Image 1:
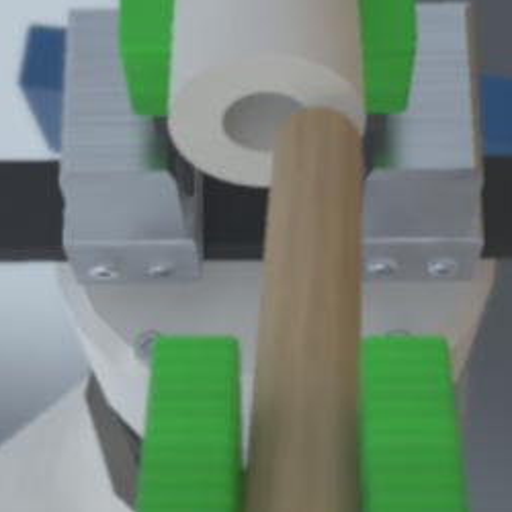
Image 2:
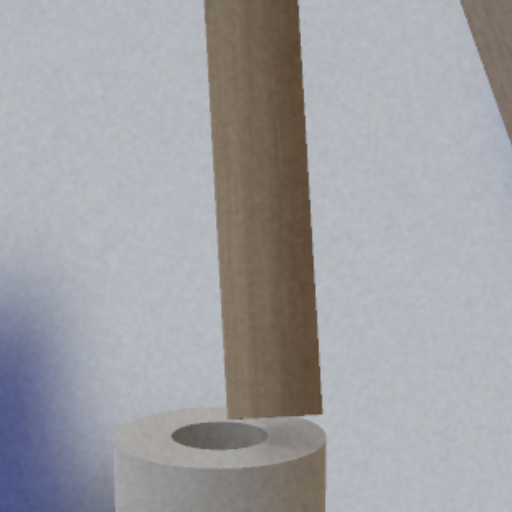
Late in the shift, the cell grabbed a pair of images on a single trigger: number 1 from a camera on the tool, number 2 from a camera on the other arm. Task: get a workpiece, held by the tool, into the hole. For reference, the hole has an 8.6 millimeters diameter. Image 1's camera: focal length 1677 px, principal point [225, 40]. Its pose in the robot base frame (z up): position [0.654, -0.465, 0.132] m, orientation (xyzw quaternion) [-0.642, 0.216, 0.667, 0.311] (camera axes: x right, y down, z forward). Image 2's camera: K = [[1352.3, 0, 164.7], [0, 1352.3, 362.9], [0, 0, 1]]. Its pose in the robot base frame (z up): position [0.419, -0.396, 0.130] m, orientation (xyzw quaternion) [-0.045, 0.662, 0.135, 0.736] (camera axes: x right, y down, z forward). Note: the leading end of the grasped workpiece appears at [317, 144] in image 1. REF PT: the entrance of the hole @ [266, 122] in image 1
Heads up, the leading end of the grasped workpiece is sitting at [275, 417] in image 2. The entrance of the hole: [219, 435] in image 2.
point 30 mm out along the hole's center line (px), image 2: [217, 90]
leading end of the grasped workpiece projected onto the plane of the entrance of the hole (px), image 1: [317, 129]
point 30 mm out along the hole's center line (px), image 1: [267, 390]
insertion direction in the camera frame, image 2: [0.02, 0.97, 0.24]
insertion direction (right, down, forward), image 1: [0.02, -0.71, 0.71]
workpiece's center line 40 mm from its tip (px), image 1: [305, 431]
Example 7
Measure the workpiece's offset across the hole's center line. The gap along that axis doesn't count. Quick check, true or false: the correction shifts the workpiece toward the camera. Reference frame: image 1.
True
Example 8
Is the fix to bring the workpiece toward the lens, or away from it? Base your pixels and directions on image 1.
Toward the lens, 1.0 mm.
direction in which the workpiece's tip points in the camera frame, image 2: [0.05, 1.00, -0.05]
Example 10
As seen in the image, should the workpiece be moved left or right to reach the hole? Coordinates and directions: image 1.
Left
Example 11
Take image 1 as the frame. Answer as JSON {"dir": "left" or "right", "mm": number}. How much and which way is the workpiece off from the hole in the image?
{"dir": "right", "mm": 4.8}
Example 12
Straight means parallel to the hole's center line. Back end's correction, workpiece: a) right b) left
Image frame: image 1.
a
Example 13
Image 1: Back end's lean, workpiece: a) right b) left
b
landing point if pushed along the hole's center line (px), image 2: [274, 438]
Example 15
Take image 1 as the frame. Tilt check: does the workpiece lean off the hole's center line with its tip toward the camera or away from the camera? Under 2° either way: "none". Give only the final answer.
away
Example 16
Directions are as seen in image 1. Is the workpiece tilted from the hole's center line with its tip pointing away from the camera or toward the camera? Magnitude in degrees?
away, 16°
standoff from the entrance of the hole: 1.9 mm
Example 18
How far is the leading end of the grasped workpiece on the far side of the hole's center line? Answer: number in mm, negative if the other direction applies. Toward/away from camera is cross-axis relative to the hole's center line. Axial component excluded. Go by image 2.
-0.9
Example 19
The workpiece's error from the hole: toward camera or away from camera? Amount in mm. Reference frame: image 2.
Toward camera, 0.9 mm.
